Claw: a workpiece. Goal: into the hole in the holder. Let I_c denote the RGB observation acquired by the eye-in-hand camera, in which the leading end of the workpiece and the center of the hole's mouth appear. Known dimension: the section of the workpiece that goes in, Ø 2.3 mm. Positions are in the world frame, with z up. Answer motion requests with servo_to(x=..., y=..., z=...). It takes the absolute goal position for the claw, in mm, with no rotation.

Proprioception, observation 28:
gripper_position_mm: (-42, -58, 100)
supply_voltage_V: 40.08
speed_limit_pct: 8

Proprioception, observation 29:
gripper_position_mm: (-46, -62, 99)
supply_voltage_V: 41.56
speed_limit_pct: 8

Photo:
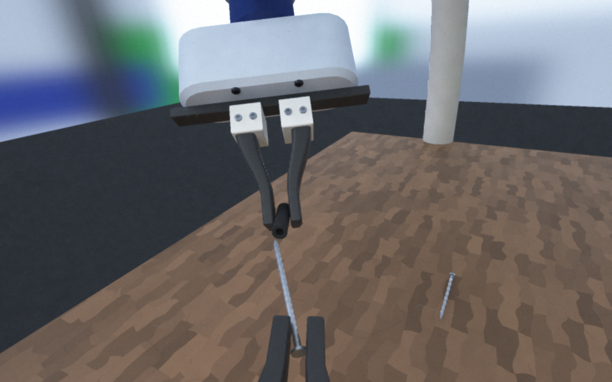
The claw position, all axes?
(-46, -62, 99)
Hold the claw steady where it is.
servo_to(x=-46, y=-62, z=99)
